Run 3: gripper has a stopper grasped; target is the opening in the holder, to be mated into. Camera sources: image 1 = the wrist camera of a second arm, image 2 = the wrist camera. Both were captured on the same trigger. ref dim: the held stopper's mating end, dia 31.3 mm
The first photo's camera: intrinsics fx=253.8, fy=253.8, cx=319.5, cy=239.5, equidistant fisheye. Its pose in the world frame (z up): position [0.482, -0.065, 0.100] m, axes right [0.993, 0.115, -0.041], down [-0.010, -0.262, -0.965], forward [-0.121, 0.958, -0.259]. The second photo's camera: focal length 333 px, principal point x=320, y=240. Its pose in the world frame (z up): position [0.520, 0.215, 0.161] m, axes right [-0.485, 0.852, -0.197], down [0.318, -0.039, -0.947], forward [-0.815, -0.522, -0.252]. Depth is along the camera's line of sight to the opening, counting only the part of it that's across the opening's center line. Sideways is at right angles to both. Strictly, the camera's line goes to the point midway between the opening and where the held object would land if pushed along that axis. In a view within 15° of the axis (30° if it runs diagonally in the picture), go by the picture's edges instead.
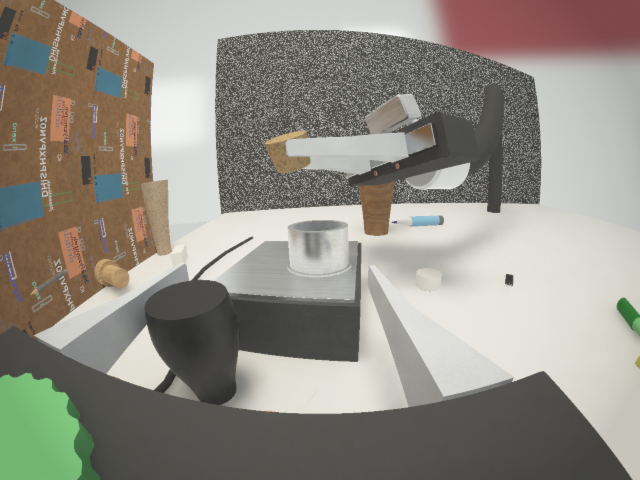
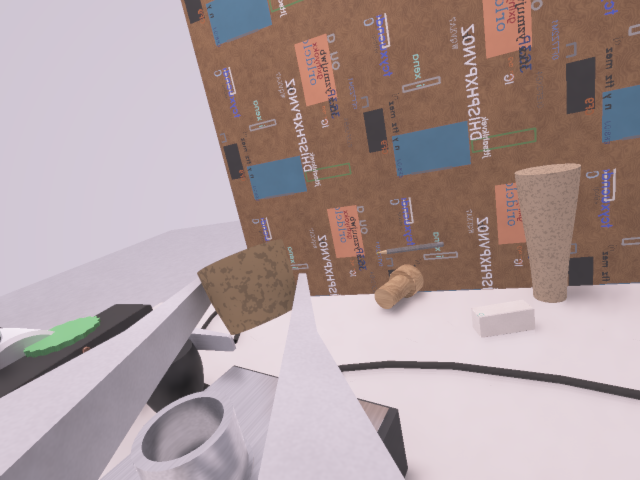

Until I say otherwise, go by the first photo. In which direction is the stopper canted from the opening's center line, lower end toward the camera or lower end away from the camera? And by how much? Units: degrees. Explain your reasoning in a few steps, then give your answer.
If it were straight, the stopper would be seen about 92° from end-on
It's seen about 75° from end-on
Its upper end leans 92 - 75 = 17° toward the camera, so its lower end points away from the camera
=> Away, 17 deg
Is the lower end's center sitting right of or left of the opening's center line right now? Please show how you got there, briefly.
Lower end at x=293, y=166, opening at x=317, y=225
Gap along the axis ≈ 40.0 mm
Pushed straight in, it lands at x=296, y=216
Its miss has a component of 20.3 px left
Scale that way ≈ 1.37 px/mm
Offset = 20.3 / 1.37 = 14.8 mm
=> Left
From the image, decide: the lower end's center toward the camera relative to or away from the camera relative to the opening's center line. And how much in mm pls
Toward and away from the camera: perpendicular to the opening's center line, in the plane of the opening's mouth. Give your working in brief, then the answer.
The first photo: lower end at x=293, y=166, opening at x=317, y=225
The second photo: lower end at x=266, y=318, opening at x=184, y=425
Let g be the gap along the axis, d the offset away from the first photo's camera, and s the offset to the right in the first photo
s ≈ -14.8 mm
In the first photo it looks 47.4 mm out along the axis: 0.98 g + 0.2 d + 0.01 s = 47.4
In the second photo it looks 18.6 mm out along the axis: 0.82 g - 0.46 d - 0.34 s = 18.6
Solving: g = 40.0 mm, d = 41.8 mm
=> Away, 41.8 mm
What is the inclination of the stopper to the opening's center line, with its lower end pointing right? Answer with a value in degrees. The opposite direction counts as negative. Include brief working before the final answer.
Lower end at x=293, y=166
20 mm back along its center line: x=287, y=142
If it were straight, that would be at x=292, y=141
The difference has a component of 5.4 px left
At about 1.29 px/mm, that's 5.4 / 1.29 = 4.2 mm
Its upper end leans asin(4.2 / 20) = 12° that way, so its lower end points right
=> 12
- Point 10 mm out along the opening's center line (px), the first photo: x=316, y=210
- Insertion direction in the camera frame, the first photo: [0.04, 0.97, 0.26]
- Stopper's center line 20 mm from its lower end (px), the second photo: x=245, y=268
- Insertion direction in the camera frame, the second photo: [0.20, 0.95, 0.25]
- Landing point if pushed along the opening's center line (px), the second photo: x=290, y=407
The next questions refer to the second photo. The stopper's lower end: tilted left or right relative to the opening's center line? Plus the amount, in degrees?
Right, 3 deg
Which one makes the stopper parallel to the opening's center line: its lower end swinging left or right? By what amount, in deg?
Left, 3 deg
